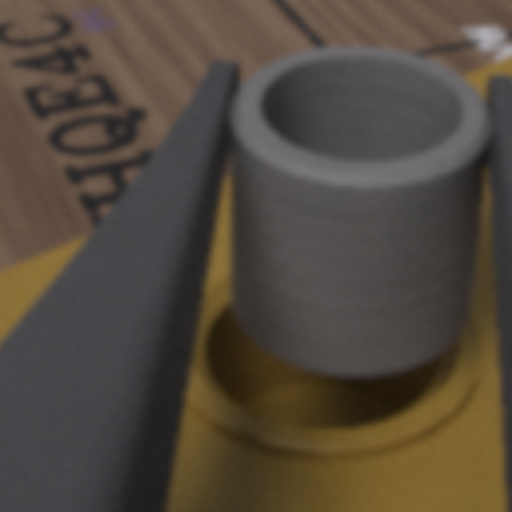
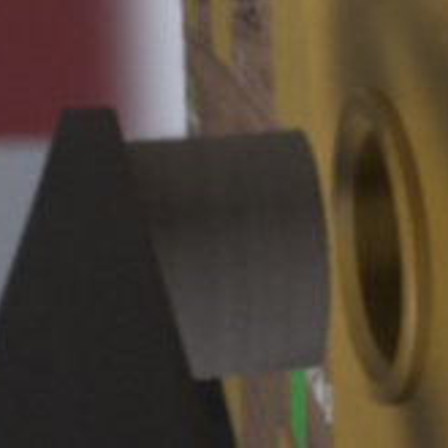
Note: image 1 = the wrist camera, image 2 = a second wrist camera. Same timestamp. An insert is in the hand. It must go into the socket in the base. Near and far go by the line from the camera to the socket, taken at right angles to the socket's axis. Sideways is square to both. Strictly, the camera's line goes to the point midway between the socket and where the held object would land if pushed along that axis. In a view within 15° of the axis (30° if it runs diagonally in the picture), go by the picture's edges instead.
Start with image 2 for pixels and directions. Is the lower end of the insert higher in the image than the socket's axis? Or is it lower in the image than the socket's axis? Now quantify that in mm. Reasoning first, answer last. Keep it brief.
Leading end at (305, 247), socket at (364, 249)
Gap along the axis ≈ 7.1 mm
Pushed straight in, it lands at (370, 240)
Its miss has a component of 8.2 px up in the image
Scale that way ≈ 8.8 px/mm
Offset = 8.2 / 8.8 = 0.9 mm
So: higher, 0.9 mm
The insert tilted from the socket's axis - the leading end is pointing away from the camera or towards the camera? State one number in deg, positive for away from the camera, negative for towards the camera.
0
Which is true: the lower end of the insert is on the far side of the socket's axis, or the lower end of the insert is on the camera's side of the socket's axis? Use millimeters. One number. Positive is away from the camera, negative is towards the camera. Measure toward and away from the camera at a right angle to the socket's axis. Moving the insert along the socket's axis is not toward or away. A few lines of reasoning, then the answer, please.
Image 2: leading end at (305, 247), socket at (364, 249)
Image 1: leading end at (351, 295), socket at (323, 334)
Let g be the gap along the axis, d the offset away from image 2's camera, and s the offset downward in image 2
s ≈ -0.9 mm
In image 2 it looks 6.3 mm out along the axis: 0.97 g + 0.23 d = 6.3
In image 1 it looks 2.8 mm across the axis (right is positive): -0.71 d - 0.7 s = 2.8
Solving: g = 7.2 mm, d = -3.1 mm
So: -3.1
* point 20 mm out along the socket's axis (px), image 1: (330, 192)
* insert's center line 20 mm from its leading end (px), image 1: (359, 144)
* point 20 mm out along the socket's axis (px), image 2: (183, 266)
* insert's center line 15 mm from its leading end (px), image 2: (164, 259)
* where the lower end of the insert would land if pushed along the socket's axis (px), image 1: (348, 344)
